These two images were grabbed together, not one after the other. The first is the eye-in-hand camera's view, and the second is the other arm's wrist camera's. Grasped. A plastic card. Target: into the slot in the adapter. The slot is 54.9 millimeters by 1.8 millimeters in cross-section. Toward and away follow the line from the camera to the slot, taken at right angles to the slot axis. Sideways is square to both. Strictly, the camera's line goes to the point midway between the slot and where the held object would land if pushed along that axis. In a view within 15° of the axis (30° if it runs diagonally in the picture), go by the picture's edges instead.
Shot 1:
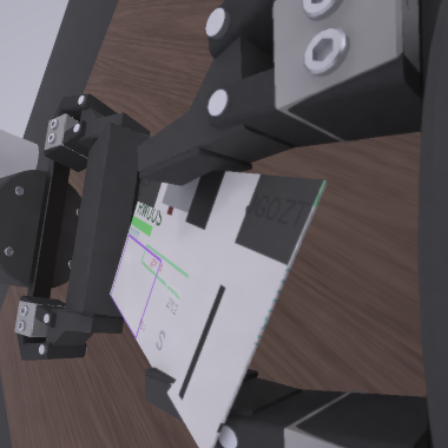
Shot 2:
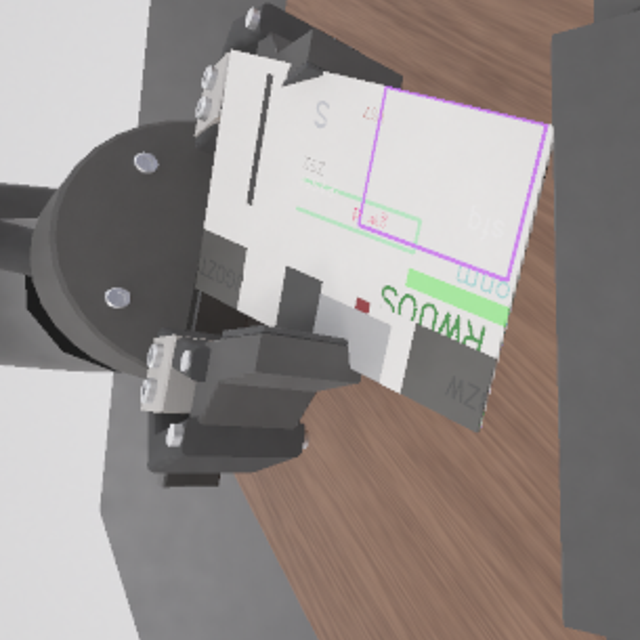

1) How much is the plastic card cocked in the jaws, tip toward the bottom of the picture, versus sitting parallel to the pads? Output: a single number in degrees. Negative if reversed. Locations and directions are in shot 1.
-19
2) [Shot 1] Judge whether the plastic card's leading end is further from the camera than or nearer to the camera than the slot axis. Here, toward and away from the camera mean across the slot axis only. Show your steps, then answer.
Shot 1: tip at (129, 232), slot at (131, 229)
Shot 2: tip at (516, 287), slot at (606, 312)
Let g be the gap along the axis, d the offset away from shot 1's camera, and s the offset downward in shot 1
s ≈ 0.8 mm
In shot 1 it looks -1.3 mm out along the axis: 0.39 g + 0.92 d - 0.01 s = -1.3
In shot 2 it looks 15.2 mm out along the axis: 0.89 g - 0.37 d - 0.25 s = 15.2
Solving: g = 14.2 mm, d = -7.4 mm
Answer: nearer
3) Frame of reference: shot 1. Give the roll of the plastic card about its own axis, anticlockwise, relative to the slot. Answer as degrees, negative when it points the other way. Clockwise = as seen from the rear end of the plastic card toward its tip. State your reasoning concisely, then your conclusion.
Across its tip, its midline runs from (111, 291) to (148, 168)
Matched to the slot, that would run from (114, 291) to (146, 167)
So it's rolled about 2° clockwise
Answer: -2
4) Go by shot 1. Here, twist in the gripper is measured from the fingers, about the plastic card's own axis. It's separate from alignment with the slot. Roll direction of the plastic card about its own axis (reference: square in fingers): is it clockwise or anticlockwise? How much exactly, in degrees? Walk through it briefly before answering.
Across its tip, its midline runs from (111, 291) to (148, 168)
Square in the fingers, that would run from (125, 292) to (133, 165)
So it's rolled about 14° clockwise
Answer: 14° clockwise
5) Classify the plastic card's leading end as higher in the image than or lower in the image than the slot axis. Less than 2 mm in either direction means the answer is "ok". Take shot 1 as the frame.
ok
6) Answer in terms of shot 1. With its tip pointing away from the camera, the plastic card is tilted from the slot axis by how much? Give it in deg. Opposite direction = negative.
12
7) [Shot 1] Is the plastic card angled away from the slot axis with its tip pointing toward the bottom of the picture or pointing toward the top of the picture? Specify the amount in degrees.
16° up
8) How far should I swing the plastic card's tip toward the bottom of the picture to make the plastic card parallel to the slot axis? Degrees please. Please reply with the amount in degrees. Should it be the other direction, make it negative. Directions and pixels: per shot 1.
16
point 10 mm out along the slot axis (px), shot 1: (140, 226)
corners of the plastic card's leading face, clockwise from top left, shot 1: (147, 168), (149, 169), (112, 291), (110, 291)
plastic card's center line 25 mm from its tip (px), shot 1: (149, 248)
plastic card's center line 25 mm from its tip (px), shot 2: (409, 247)
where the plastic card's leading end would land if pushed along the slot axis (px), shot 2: (589, 283)
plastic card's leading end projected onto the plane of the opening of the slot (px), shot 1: (117, 237)
